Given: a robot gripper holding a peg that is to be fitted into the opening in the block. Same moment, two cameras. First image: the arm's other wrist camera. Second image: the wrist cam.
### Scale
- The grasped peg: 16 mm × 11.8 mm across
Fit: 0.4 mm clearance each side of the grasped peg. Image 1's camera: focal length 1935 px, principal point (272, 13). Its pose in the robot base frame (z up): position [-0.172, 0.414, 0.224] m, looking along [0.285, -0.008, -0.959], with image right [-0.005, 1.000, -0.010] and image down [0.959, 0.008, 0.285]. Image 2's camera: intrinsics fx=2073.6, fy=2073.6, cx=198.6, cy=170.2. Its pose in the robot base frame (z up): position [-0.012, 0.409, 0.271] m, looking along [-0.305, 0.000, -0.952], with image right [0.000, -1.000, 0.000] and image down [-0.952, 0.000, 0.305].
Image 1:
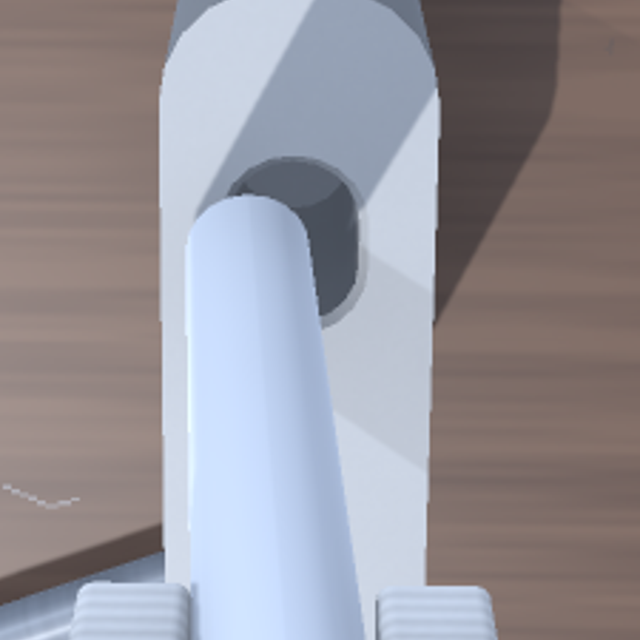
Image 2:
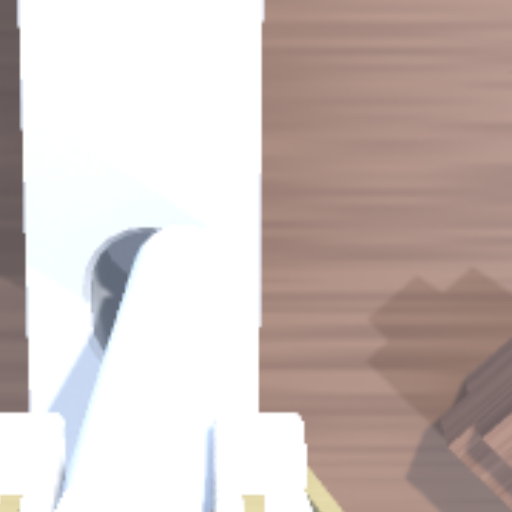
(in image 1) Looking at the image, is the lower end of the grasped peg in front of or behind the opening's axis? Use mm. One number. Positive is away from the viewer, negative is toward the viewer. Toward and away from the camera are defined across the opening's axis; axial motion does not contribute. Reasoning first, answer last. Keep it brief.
Image 1: tip at (247, 267), opening at (293, 246)
Image 2: tip at (185, 291), opening at (146, 304)
Let g be the gap along the axis, d the offset away from image 1's camera, and s the offset to the right in image 1
s ≈ -4.4 mm
In image 1 it looks 2.0 mm out along the axis: 0.4 g + 0.92 d + 0.03 s = 2.0
In image 2 it looks -1.7 mm out along the axis: 0.37 g - 0.93 d + 0.05 s = -1.7
Solving: g = 0.9 mm, d = 1.9 mm
So: 1.9
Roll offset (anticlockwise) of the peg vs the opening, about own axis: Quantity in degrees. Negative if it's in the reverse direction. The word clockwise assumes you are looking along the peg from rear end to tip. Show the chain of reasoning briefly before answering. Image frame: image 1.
Across its tip, its midline runs from (192, 268) to (302, 266)
Matched to the opening, that would run from (192, 268) to (302, 266)
So it's rolled about 0°
So: 0
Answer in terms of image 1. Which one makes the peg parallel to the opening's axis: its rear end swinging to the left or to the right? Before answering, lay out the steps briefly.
Tip at (247, 267)
50 mm back along its center line: (273, 597)
If it were straight, that would be at (231, 556)
The difference has a component of 42.3 px to the right
At about 13.99 px/mm, that's 42.3 / 13.99 = 3.0 mm
Its rear end leans asin(3.0 / 50) = 3° that way, so its tip points to the left
So: Left
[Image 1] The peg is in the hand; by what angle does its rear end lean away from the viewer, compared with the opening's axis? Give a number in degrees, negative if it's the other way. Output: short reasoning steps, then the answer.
If it were straight, the peg would be seen about 24° from end-on
It's seen about 28° from end-on
Its rear end leans 28 - 24 = 4° away from the viewer, so its tip points toward the viewer
So: 4
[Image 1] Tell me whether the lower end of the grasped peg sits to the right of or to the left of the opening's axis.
Left
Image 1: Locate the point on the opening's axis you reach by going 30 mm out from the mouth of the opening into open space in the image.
(293, 394)
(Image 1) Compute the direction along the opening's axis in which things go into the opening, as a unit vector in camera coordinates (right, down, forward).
[0.01, -0.28, 0.96]
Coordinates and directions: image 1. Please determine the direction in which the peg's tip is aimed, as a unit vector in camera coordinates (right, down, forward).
[-0.05, -0.35, 0.94]
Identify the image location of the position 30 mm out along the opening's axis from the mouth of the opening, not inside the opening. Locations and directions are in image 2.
(139, 415)
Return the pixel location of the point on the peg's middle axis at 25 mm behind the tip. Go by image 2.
(169, 364)
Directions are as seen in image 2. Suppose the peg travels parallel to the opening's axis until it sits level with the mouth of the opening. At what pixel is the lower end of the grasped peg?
(185, 289)
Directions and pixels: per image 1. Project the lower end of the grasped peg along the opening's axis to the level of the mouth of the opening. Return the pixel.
(247, 264)
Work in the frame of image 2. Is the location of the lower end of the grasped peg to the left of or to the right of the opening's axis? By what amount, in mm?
4.3 mm right
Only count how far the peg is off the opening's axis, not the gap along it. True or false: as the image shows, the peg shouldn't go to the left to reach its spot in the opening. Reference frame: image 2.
False
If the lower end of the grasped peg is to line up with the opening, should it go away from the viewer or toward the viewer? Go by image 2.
Away
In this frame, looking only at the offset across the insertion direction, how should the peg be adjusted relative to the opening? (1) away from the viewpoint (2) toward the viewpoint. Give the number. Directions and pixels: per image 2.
1
